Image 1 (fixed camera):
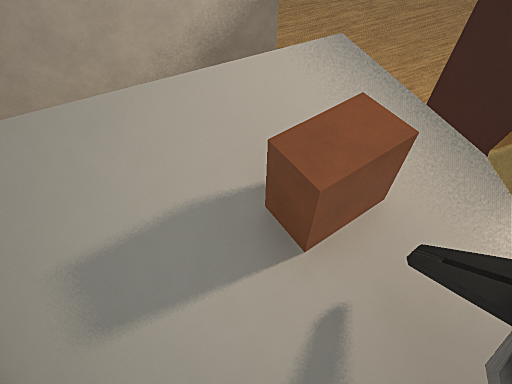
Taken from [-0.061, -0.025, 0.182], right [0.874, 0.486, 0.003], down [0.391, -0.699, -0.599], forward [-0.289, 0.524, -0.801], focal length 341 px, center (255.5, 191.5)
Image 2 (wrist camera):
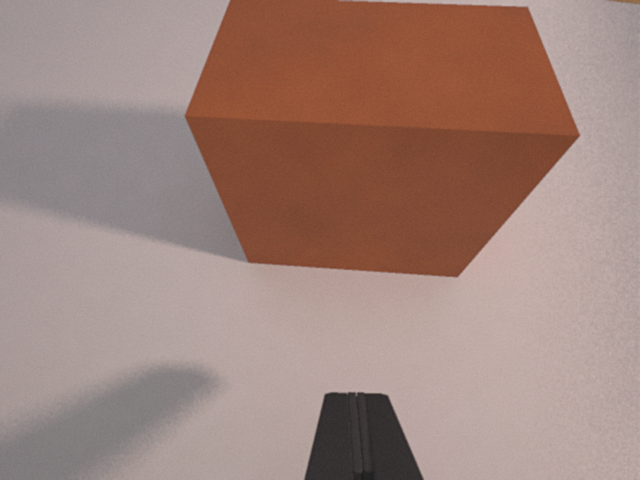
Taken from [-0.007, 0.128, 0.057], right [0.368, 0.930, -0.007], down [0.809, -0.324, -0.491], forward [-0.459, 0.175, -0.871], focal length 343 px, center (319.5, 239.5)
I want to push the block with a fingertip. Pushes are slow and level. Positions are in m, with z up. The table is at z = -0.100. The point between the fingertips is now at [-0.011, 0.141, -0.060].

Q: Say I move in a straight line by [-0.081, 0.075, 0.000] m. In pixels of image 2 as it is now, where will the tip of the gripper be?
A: [430, 152]

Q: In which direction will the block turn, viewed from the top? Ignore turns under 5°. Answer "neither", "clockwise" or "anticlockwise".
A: anticlockwise

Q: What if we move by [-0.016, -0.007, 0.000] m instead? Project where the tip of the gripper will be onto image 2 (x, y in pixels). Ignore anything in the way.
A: [314, 359]

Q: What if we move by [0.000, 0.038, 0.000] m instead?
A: [459, 353]

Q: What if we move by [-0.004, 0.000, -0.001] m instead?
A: [350, 387]

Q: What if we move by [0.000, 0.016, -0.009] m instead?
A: [396, 382]

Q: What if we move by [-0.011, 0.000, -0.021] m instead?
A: [339, 374]

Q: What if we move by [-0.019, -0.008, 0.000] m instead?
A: [311, 351]
